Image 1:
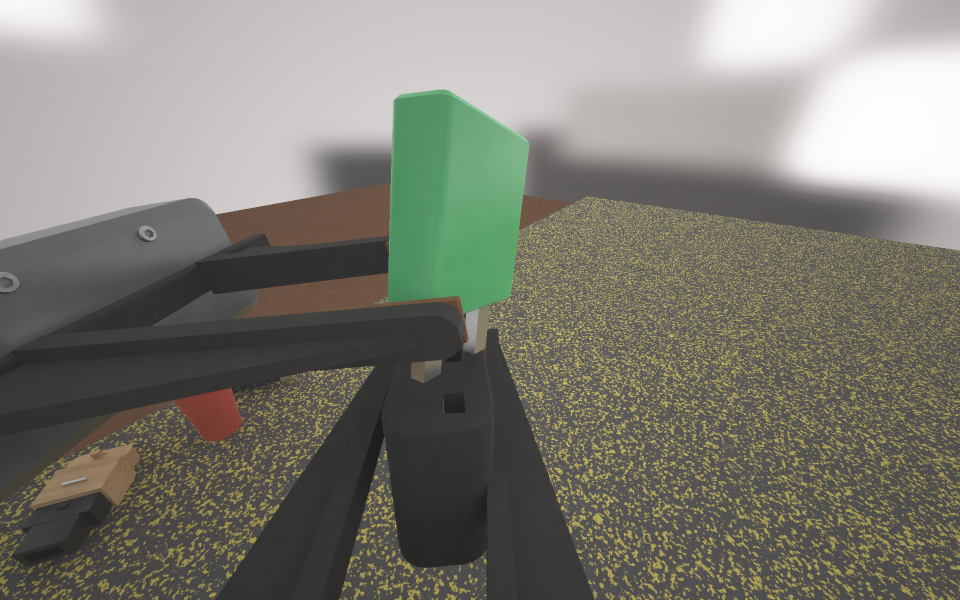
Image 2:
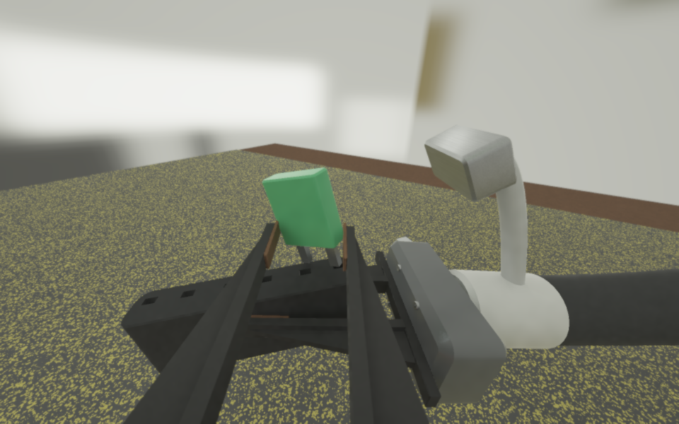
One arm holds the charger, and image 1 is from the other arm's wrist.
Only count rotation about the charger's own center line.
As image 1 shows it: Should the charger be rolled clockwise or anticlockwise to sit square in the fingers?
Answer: anticlockwise

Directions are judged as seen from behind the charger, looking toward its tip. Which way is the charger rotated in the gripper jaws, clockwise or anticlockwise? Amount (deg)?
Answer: 28° clockwise

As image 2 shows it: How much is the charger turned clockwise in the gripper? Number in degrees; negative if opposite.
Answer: +28
